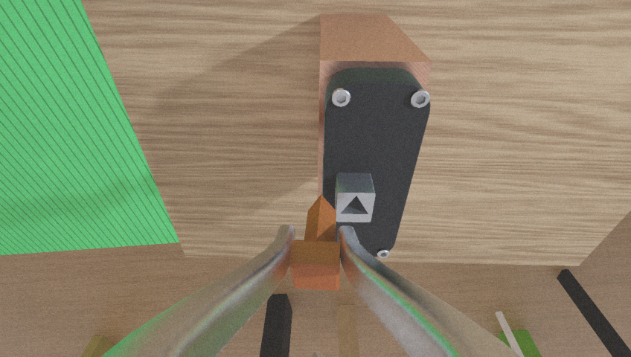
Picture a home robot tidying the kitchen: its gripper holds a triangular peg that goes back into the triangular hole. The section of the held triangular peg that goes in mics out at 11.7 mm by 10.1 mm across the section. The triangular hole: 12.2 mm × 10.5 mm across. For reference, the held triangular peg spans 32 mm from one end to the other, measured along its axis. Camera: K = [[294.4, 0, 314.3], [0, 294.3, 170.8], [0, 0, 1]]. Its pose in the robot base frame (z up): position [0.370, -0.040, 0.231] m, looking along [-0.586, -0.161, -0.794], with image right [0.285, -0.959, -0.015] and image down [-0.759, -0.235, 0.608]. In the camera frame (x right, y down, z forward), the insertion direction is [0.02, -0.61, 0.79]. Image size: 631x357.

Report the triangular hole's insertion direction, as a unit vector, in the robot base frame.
[0.00, 0.00, -1.00]
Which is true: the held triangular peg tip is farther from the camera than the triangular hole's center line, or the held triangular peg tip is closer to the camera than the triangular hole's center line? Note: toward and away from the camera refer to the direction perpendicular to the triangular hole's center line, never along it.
Closer
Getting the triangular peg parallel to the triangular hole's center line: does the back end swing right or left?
Right
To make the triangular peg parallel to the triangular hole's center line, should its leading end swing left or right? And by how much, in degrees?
Left, 5°
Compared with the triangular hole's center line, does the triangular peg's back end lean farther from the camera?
Yes
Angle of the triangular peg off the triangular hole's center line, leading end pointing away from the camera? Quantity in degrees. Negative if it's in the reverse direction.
-5
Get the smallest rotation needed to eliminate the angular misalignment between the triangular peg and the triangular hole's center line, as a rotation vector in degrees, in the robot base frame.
[2, 6, 0]
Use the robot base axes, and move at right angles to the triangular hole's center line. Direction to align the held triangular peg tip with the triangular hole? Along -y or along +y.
-y
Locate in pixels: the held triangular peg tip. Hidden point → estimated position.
(321, 205)
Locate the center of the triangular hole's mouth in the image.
(354, 208)
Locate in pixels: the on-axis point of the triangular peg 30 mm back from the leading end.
(315, 274)
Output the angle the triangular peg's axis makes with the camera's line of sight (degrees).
50°
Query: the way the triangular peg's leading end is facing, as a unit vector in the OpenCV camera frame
[0.09, -0.68, 0.73]
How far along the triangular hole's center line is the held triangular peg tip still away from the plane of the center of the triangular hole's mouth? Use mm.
2.3 mm
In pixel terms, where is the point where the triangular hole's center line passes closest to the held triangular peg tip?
(355, 211)
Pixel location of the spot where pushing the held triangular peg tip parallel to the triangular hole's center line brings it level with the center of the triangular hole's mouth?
(321, 201)
